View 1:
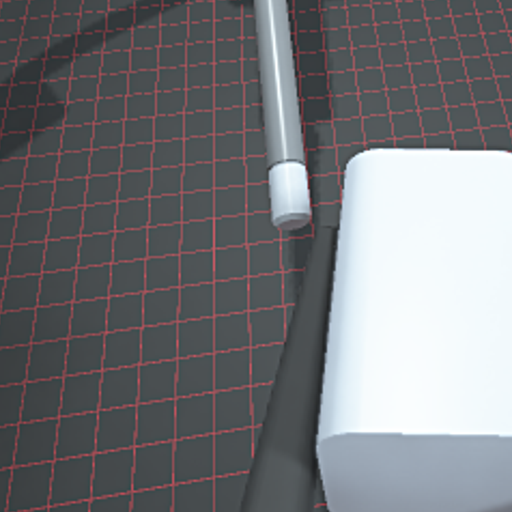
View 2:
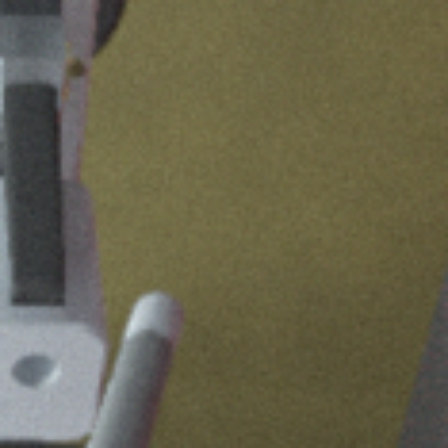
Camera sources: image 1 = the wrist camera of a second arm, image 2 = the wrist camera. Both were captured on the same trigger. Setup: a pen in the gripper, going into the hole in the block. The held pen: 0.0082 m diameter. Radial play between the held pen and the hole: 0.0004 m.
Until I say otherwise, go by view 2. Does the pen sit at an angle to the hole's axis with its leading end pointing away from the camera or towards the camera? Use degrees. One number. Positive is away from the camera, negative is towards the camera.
+14
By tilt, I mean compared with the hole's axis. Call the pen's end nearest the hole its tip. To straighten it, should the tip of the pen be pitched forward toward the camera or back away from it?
The tip should be pitched forward toward the camera.
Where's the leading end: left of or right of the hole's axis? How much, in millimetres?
22.9 mm right
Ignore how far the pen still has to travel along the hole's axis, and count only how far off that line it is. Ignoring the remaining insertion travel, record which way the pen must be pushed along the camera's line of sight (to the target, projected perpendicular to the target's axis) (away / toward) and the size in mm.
Away, 21.8 mm
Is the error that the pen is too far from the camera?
No
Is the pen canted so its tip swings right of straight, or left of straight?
Right
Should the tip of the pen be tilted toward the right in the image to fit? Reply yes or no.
no
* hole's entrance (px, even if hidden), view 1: [411, 216]
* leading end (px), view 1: [292, 224]
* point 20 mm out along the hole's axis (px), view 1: [412, 133]
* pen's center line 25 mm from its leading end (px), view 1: [282, 119]
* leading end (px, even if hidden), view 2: [160, 312]
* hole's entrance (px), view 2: [35, 371]
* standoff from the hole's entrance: 10.9 mm
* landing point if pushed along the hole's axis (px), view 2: [154, 269]
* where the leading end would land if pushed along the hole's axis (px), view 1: [284, 271]
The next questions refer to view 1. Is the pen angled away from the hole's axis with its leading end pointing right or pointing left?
right
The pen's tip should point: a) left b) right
a
